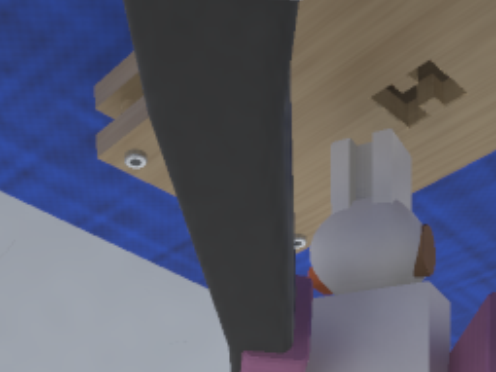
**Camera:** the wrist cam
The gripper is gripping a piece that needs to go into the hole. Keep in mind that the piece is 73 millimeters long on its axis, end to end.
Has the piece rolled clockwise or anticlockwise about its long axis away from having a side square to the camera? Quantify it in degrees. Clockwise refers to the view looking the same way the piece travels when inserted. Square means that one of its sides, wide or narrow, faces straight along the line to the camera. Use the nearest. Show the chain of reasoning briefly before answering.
Across its tip, its midline runs from (343,154) to (400,140)
Square to the camera, that would run from (341,149) to (401,145)
So it's rolled about 19° anticlockwise
Final answer: 19 degrees anticlockwise
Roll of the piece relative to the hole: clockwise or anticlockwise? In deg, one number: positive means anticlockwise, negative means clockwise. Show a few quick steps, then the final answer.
Across its tip, its midline runs from (343,154) to (400,140)
Matched to the hole, that would run from (347,157) to (396,137)
So it's rolled about 16° clockwise
Final answer: -16
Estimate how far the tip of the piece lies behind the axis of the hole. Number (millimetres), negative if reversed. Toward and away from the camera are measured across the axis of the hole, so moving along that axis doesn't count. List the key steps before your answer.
Tip at (371,147), hole at (418,96)
Gap along the axis ≈ 7.5 mm
Pushed straight in, it lands at (368,112)
Its miss has a component of 4.8 px away from the viewer
Scale that way ≈ 3.42 px/mm
Offset = 4.8 / 3.42 = 1.4 mm
Final answer: 1.4
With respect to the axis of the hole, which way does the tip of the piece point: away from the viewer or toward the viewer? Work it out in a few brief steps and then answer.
If it were straight, the piece would be seen about 57° from end-on
It's seen about 65° from end-on
Its back end leans 65 - 57 = 8° away from the viewer, so its tip points toward the viewer
Final answer: Toward
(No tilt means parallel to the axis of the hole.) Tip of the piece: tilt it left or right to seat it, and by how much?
Left by 5°
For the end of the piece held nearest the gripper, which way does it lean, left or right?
left
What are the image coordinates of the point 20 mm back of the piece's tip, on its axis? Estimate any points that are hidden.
(371,253)
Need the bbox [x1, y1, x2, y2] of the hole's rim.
[374, 62, 462, 126]
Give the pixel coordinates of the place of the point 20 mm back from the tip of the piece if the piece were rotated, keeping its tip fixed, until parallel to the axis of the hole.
(380,245)
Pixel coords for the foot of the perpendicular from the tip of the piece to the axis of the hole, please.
(422,132)
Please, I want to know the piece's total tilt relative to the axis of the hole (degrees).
10
